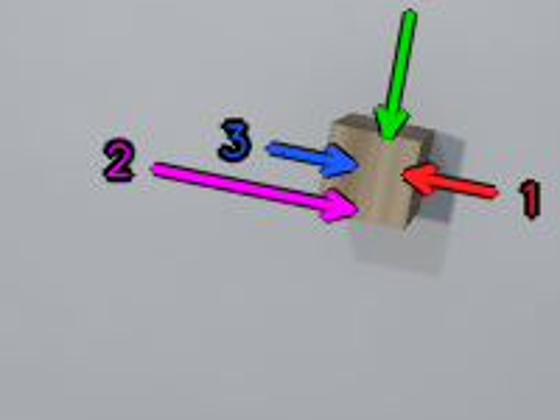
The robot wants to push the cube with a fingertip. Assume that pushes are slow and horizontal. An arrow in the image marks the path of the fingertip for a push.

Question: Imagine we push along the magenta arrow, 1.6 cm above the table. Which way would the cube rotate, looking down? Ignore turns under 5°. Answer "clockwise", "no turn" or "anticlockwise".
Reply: anticlockwise
